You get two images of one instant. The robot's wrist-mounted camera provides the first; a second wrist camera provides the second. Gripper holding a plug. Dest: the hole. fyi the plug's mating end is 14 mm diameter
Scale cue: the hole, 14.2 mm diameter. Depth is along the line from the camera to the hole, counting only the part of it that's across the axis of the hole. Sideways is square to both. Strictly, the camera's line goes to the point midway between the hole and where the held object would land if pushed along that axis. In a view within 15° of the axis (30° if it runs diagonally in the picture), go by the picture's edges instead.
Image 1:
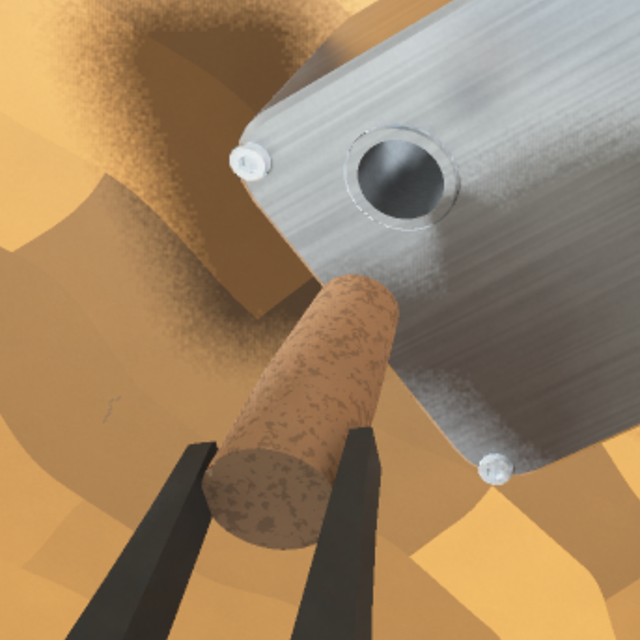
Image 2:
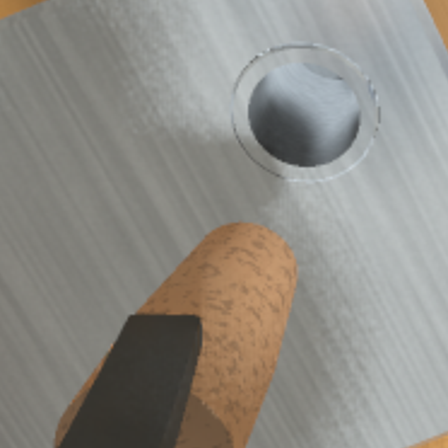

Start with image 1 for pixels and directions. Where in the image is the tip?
[358, 308]
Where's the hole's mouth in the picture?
[400, 180]
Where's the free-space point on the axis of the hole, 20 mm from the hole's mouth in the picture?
[369, 236]
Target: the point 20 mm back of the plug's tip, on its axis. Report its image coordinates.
[315, 402]
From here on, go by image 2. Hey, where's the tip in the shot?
[245, 269]
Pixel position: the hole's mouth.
[304, 115]
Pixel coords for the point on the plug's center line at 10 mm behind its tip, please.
[223, 311]
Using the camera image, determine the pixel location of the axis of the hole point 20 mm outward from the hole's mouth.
[281, 172]
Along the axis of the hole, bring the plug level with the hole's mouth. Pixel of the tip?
[296, 140]
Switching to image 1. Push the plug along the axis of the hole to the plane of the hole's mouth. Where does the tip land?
[422, 184]
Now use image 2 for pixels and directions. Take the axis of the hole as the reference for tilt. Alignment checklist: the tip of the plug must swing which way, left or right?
left
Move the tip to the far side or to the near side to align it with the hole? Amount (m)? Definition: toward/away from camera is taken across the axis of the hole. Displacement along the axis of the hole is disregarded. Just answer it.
near side, 0.0036 m
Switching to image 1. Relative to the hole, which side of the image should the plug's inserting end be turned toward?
Right
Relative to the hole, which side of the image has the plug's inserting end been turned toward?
Left
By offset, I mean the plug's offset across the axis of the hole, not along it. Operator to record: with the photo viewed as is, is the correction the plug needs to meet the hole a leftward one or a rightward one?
Leftward
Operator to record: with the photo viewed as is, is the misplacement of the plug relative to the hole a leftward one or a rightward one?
Rightward
